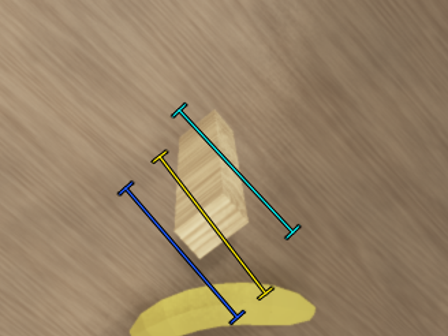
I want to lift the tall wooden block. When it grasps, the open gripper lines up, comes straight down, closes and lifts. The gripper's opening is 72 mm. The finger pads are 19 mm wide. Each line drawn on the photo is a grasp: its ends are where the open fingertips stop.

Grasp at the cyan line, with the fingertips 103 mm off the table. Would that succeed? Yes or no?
Yes
